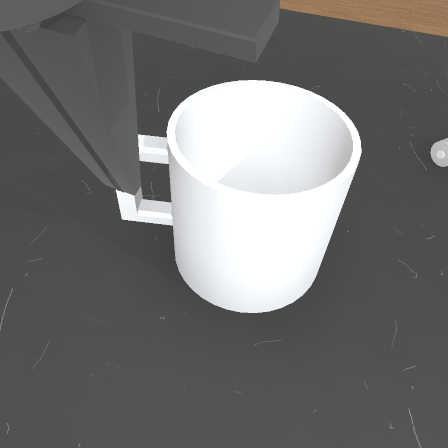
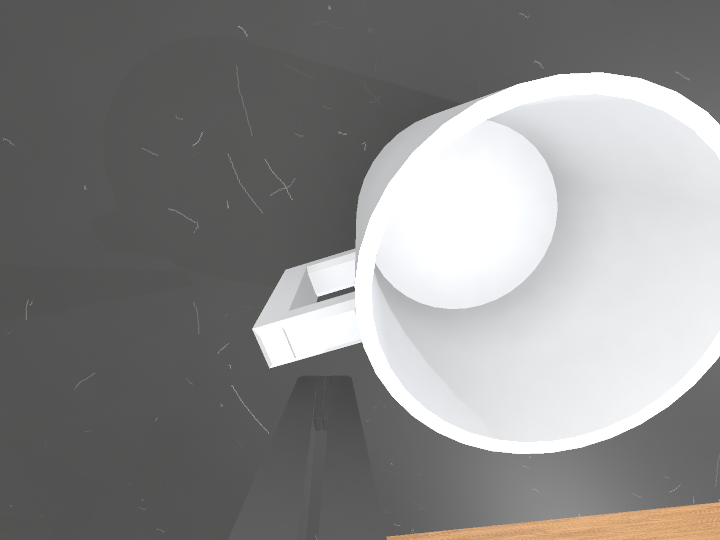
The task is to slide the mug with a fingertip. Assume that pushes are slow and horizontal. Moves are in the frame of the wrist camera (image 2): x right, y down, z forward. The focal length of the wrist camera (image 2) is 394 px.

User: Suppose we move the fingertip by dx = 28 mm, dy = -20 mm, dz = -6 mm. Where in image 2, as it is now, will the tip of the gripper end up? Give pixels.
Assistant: [424, 314]

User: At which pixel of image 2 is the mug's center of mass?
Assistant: [466, 244]

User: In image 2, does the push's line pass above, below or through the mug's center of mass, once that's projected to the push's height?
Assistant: Through it

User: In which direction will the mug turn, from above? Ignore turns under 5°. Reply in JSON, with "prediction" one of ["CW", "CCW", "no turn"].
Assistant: {"prediction": "no turn"}

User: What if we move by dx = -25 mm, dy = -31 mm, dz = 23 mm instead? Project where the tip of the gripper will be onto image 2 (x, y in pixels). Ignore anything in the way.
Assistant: [260, 275]

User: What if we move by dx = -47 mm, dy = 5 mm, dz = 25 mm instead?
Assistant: [201, 374]

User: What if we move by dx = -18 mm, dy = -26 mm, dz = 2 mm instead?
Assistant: [266, 290]

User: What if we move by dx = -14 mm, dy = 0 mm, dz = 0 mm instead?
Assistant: [278, 380]

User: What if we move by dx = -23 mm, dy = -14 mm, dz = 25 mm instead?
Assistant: [266, 323]

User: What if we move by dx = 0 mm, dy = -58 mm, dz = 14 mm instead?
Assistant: [329, 191]
